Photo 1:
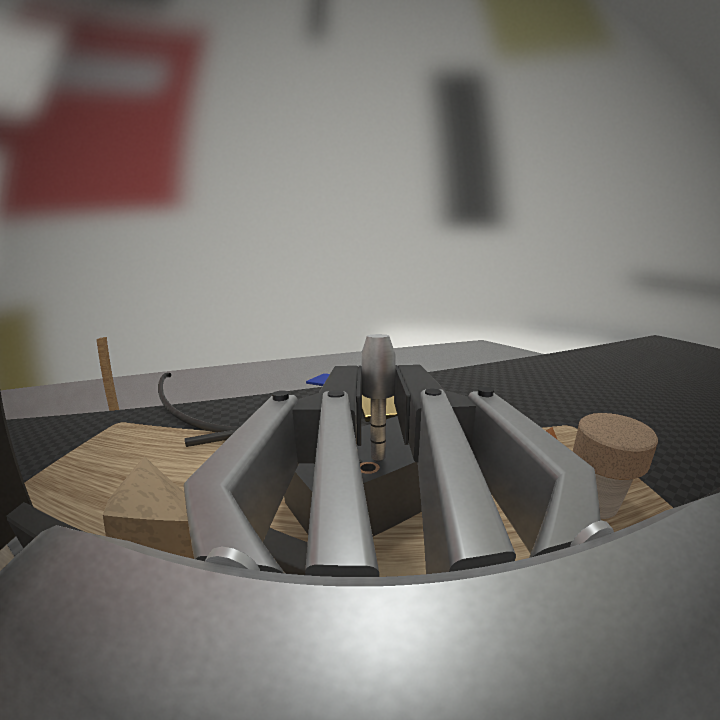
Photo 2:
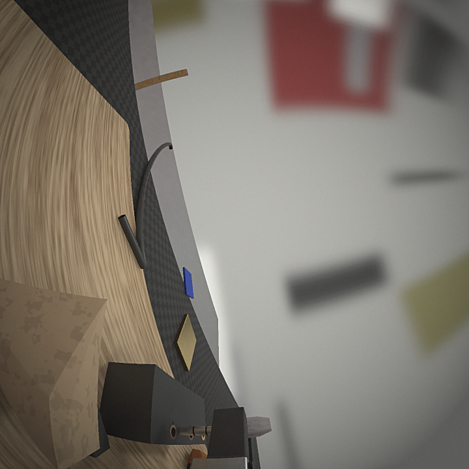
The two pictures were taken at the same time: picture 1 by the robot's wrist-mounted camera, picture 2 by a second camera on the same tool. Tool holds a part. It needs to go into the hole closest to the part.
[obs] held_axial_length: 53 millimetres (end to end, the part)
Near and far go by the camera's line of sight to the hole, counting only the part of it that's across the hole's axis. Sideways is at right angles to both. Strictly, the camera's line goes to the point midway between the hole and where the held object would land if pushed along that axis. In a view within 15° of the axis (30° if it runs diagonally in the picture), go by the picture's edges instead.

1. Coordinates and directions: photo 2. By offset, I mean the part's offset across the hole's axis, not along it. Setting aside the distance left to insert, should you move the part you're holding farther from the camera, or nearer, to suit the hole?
Nearer
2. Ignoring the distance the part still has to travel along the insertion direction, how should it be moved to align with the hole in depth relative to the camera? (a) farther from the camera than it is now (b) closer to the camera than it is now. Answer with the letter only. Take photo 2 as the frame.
b
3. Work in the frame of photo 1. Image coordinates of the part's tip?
(378, 458)
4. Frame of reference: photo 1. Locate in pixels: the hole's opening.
(368, 467)
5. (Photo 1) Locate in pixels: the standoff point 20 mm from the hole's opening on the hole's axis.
(367, 424)
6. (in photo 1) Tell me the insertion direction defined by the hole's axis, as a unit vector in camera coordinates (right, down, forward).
[0.02, 0.98, 0.22]
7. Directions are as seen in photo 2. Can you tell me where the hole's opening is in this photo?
(173, 432)
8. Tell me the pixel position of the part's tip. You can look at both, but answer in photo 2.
(179, 430)
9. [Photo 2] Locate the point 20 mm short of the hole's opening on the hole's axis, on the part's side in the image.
(207, 432)
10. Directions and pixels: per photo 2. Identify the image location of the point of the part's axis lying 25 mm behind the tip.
(221, 430)
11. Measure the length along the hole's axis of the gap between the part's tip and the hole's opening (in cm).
0.14 cm
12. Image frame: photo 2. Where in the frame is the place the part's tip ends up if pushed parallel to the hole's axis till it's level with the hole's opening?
(177, 430)
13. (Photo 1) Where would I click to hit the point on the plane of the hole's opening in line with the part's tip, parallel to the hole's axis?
(378, 461)
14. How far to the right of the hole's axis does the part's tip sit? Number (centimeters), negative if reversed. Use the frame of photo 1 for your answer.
0.42
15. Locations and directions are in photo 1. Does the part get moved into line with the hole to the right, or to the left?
left
